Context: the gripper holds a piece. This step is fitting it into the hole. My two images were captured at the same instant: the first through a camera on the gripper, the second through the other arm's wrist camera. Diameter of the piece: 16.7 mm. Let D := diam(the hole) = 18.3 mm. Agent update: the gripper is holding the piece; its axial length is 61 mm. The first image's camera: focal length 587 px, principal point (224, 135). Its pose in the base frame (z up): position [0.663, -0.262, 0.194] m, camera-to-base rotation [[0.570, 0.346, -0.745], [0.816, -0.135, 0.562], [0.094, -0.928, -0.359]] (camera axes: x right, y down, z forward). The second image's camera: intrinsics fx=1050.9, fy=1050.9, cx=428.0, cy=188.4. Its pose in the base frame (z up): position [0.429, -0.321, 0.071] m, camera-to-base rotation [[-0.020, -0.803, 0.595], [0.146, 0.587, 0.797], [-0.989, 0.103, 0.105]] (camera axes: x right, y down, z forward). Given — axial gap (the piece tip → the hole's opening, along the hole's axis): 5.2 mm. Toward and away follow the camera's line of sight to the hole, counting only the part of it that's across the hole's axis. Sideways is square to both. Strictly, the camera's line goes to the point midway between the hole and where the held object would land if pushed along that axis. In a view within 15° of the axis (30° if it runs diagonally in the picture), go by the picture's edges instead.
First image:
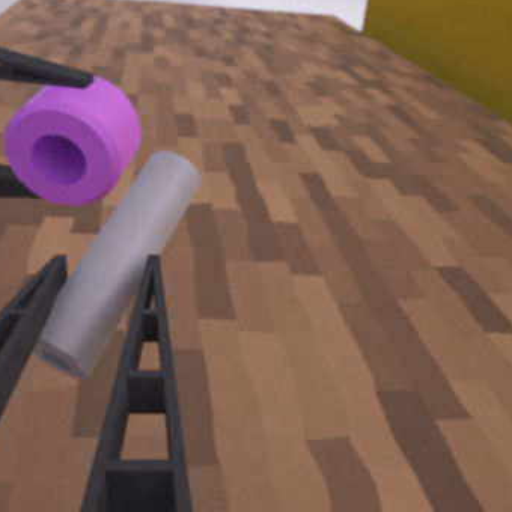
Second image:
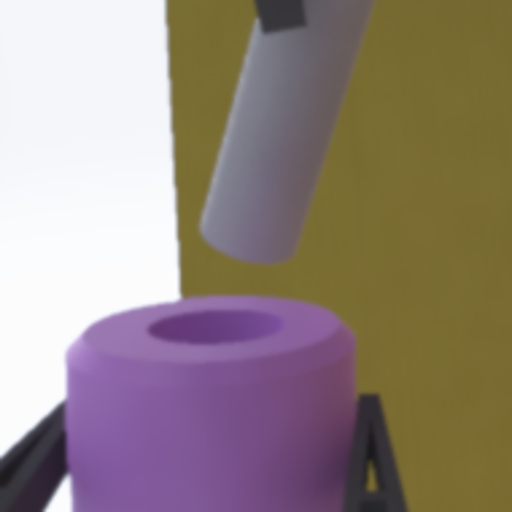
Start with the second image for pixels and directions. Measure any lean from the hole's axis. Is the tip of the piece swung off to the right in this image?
No.

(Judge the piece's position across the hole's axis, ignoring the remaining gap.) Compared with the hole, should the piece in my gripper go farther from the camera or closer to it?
It should go closer to the camera.

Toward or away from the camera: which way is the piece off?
Away from the camera

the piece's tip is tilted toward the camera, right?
no
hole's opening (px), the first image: (58, 160)
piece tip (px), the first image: (175, 171)
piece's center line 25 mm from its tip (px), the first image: (133, 237)
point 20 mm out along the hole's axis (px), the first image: (29, 195)
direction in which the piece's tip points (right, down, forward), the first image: [0.40, -0.67, 0.62]
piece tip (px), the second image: (248, 237)
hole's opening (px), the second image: (217, 325)
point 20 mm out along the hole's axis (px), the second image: (213, 178)
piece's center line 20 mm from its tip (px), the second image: (279, 132)
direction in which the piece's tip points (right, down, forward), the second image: [-0.32, 0.87, 0.37]
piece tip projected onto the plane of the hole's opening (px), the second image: (249, 266)
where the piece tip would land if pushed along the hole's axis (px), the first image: (179, 162)

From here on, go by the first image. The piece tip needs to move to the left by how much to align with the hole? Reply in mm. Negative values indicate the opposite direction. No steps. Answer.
31
